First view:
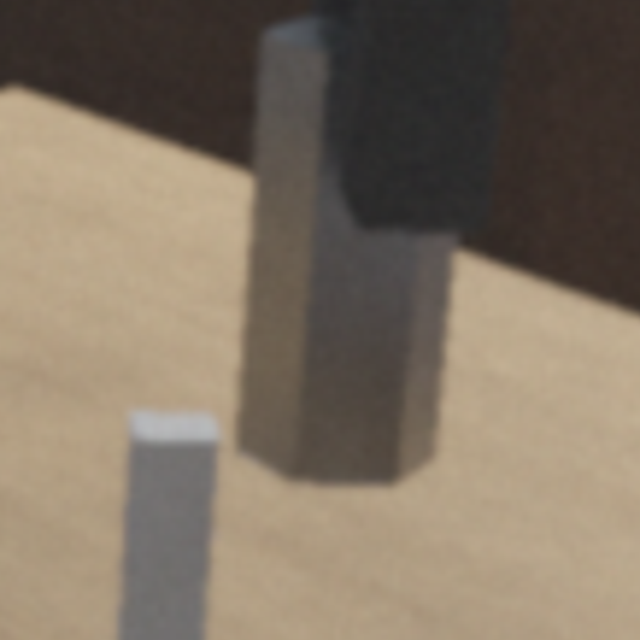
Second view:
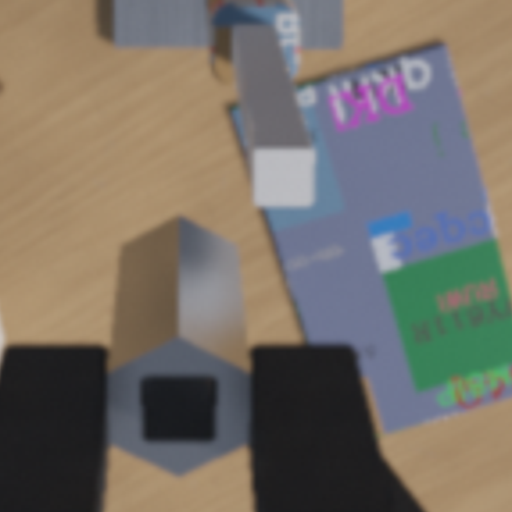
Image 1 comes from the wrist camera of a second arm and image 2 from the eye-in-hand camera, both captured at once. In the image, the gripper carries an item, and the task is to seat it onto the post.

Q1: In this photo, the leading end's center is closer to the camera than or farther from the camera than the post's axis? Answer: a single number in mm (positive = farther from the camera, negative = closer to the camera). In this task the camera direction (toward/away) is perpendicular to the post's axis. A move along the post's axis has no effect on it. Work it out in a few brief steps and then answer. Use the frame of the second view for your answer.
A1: The second view: leading end at (179, 275), post at (283, 177)
The first view: leading end at (334, 459), post at (174, 426)
Let g be the gap along the axis, d the offset away from the second view's camera, and s the offset to the right in the second view
s ≈ -12.1 mm
In the second view it looks 7.9 mm out along the axis: 0.34 g + 0.93 d + 0.12 s = 7.9
In the first view it looks -1.6 mm out along the axis: 0.95 g + 0.06 d + 0.3 s = -1.6
Solving: g = 1.5 mm, d = 9.5 mm
So: 9.5

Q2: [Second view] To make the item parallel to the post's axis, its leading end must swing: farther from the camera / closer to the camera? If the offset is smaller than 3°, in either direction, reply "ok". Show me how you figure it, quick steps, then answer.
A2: Leading end at (179, 275)
20 mm back along its center line: (179, 360)
If it were straight, that would be at (179, 360)
The difference has a component of 0.0 px closer to the camera
At about 9.4 px/mm, that's 0.0 / 9.4 = 0.0 mm
Its rear end leans asin(0.0 / 20) = 0° that way
So: ok
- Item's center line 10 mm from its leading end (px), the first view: (346, 322)
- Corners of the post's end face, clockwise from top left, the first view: (129, 411), (213, 415), (220, 441), (133, 438)
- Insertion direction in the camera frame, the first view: [-0.07, 0.91, 0.40]
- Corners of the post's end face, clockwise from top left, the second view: (254, 149), (314, 149), (312, 205), (253, 205)
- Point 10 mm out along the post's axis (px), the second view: (291, 211)
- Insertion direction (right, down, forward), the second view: [0.00, -0.41, 0.91]
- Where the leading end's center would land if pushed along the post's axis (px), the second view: (179, 268)
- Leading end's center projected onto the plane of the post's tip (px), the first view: (332, 481)

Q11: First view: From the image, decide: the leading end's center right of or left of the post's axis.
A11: Right

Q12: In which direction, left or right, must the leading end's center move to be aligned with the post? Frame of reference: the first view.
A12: Left

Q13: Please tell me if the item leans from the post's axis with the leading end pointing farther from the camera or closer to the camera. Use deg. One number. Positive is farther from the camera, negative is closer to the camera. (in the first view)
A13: 0
